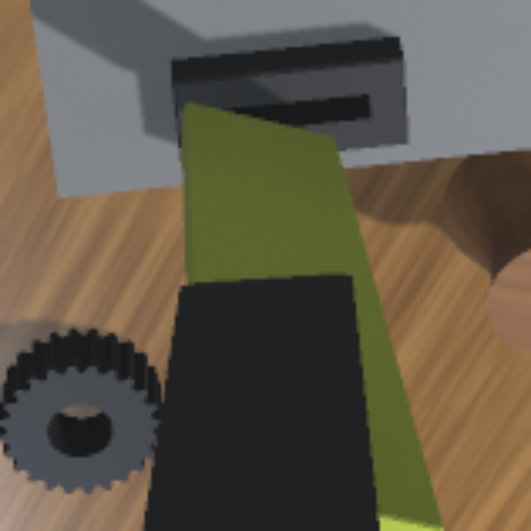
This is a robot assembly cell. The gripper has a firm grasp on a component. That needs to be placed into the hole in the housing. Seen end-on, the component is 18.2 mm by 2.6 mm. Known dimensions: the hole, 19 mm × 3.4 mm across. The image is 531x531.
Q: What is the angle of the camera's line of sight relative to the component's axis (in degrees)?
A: 18
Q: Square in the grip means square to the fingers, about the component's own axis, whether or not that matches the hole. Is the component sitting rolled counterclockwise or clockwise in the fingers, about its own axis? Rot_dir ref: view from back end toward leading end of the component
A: clockwise
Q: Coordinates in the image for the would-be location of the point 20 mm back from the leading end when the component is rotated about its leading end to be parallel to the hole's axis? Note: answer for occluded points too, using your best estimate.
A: (268, 228)
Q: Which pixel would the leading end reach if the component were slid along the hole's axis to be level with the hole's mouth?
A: (256, 118)
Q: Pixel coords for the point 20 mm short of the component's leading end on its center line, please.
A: (266, 187)
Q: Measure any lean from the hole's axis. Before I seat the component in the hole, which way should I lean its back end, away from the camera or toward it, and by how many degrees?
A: Away from the camera, by 14 degrees.
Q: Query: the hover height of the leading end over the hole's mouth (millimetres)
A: 2.3
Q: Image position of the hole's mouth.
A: (291, 114)
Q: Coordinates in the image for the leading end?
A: (257, 128)
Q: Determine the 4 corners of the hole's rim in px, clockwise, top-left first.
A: (211, 110), (369, 93), (371, 118), (214, 134)
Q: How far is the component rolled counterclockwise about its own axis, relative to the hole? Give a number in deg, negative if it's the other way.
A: -20
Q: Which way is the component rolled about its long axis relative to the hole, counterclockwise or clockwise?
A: clockwise
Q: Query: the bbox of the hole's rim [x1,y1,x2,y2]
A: [211, 93, 371, 134]
